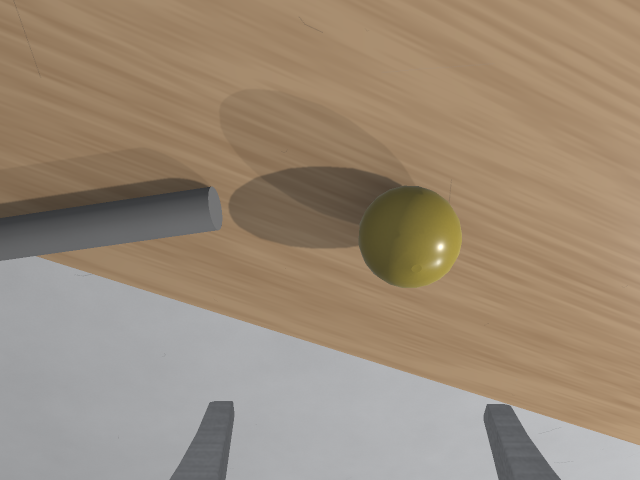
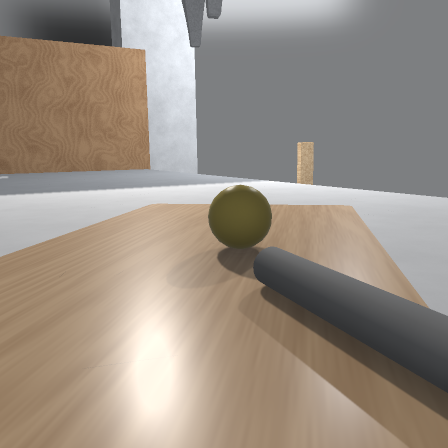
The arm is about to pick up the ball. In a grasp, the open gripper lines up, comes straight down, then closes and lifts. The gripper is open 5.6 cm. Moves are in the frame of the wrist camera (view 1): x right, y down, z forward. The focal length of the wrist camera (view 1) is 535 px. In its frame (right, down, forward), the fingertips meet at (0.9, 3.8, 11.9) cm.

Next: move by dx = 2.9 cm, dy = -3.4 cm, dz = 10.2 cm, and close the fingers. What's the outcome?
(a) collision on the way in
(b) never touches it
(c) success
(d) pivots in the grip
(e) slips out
c

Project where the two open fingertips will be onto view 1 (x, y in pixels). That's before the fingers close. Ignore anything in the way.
(343, 247) and (478, 249)

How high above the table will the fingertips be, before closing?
2.5 cm

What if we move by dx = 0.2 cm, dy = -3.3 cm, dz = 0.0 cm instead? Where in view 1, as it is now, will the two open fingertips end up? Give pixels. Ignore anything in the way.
(245, 257) and (496, 260)

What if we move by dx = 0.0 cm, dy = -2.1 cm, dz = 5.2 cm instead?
(260, 290) and (434, 292)

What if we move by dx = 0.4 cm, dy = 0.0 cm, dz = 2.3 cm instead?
(263, 380) and (473, 382)

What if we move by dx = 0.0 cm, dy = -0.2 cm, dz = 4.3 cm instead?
(256, 355) and (441, 357)

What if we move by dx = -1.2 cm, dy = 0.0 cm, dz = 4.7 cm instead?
(218, 360) and (398, 362)

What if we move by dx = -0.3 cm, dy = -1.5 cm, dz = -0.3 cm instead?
(217, 341) and (475, 344)

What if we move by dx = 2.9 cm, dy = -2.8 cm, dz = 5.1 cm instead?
(351, 268) and (527, 270)
